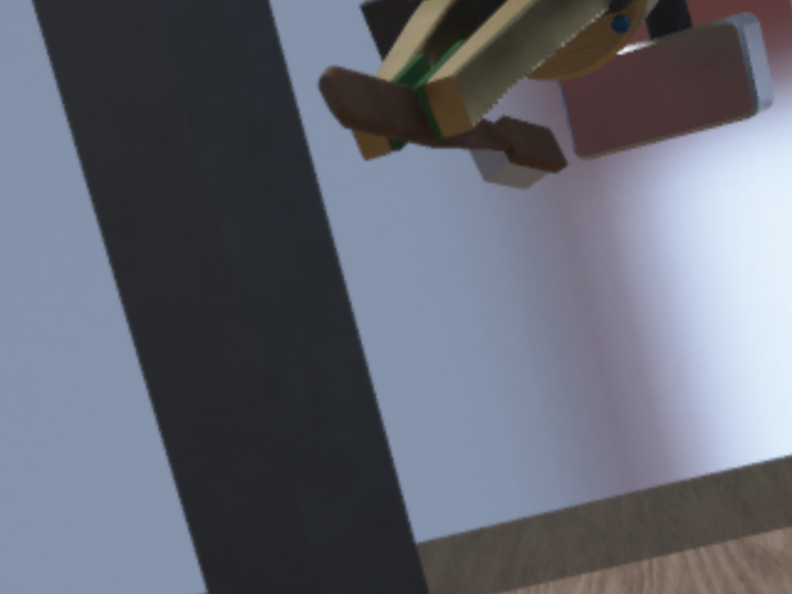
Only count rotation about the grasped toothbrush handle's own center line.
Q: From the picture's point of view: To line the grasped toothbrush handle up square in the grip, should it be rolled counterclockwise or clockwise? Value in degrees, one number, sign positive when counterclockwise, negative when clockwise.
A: -19
